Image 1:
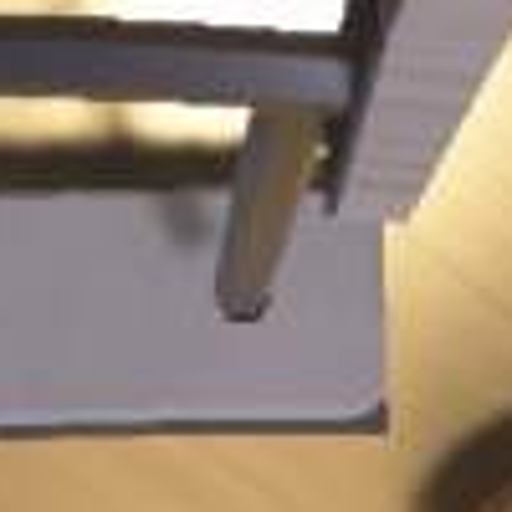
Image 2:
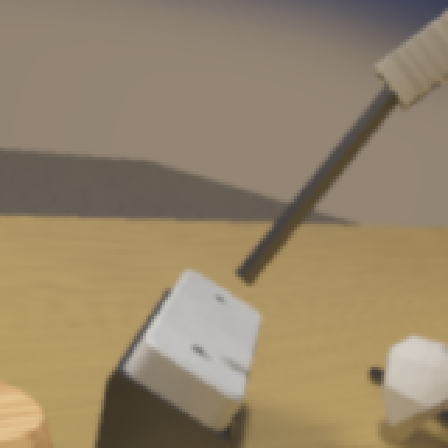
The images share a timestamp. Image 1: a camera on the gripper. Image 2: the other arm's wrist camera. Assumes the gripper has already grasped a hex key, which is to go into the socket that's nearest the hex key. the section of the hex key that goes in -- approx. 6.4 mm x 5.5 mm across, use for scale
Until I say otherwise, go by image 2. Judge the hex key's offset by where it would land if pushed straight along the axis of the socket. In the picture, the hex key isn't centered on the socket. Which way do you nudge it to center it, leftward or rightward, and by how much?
Rightward, 2.0 mm

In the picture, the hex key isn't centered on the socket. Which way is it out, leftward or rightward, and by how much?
Leftward, 2.0 mm

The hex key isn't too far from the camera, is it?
Yes, it is.

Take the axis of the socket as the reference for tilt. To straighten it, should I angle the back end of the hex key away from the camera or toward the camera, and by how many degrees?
Toward the camera, 3 degrees

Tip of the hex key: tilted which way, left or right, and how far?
5° to the left
